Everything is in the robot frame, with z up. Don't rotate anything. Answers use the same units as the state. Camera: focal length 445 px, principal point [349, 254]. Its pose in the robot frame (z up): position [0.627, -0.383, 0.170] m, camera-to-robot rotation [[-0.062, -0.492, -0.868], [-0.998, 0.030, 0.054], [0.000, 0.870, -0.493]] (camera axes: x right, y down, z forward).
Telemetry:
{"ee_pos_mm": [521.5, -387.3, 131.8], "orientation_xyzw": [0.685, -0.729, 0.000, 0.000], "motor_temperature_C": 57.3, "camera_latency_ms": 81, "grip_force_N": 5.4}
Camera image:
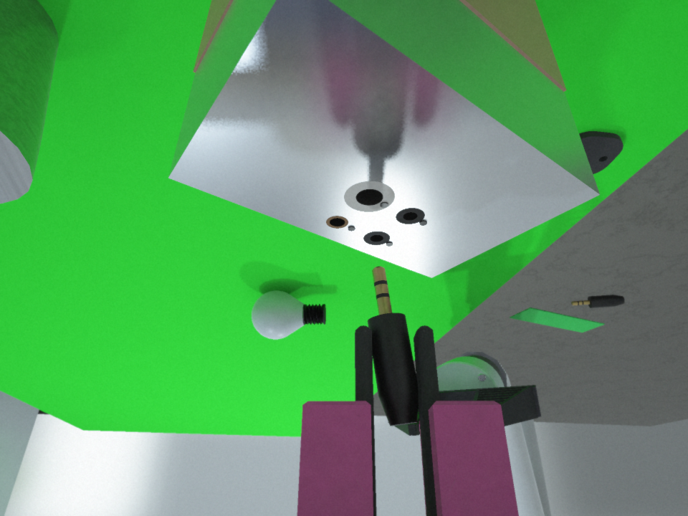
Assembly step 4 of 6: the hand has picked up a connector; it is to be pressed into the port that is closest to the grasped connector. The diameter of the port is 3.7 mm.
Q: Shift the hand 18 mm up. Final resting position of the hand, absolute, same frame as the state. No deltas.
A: [521.5, -387.3, 149.8]
